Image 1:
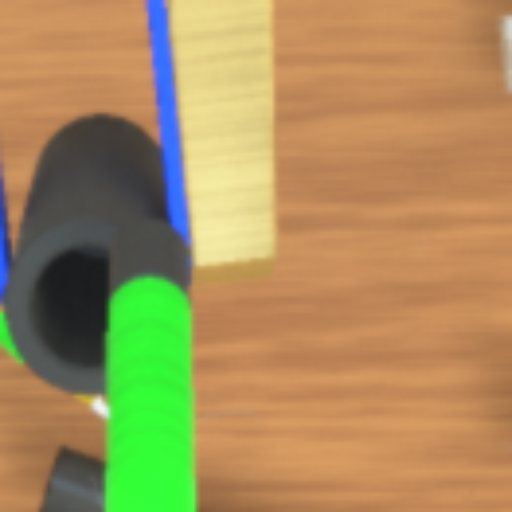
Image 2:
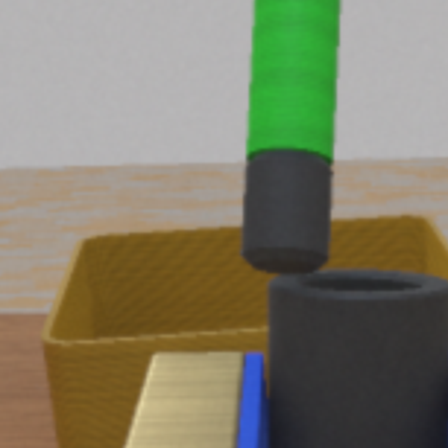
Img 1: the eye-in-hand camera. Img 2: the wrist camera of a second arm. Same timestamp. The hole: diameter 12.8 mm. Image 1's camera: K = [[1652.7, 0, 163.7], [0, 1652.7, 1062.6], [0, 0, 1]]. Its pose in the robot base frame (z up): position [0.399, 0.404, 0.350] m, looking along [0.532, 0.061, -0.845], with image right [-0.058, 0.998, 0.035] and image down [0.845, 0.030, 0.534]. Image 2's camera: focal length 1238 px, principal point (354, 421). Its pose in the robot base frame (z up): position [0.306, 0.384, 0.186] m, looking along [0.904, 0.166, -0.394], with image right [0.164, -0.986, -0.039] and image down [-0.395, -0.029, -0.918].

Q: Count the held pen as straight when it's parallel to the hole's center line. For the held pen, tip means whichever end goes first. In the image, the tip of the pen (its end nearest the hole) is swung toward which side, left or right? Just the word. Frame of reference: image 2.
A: left

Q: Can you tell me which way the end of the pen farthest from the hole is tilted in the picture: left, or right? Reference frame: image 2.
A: Right

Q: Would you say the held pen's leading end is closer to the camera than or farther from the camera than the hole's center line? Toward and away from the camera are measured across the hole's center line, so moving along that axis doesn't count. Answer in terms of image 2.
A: Closer

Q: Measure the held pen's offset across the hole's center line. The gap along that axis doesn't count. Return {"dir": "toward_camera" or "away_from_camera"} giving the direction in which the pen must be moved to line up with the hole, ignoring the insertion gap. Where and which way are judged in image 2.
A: {"dir": "away_from_camera"}

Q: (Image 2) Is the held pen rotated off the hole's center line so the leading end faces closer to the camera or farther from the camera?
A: Closer
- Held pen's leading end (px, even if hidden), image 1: (149, 249)
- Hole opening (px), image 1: (88, 310)
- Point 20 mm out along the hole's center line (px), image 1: (81, 371)
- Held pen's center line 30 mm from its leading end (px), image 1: (150, 443)
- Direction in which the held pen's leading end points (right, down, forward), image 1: [-0.01, -0.88, 0.48]
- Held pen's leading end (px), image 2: (284, 267)
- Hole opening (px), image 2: (361, 281)
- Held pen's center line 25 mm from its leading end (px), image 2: (296, 21)
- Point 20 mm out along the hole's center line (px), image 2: (365, 79)
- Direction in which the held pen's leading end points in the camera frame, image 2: [-0.04, 0.99, -0.10]
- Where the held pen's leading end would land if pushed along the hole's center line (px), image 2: (284, 288)
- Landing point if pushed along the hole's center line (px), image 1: (149, 243)
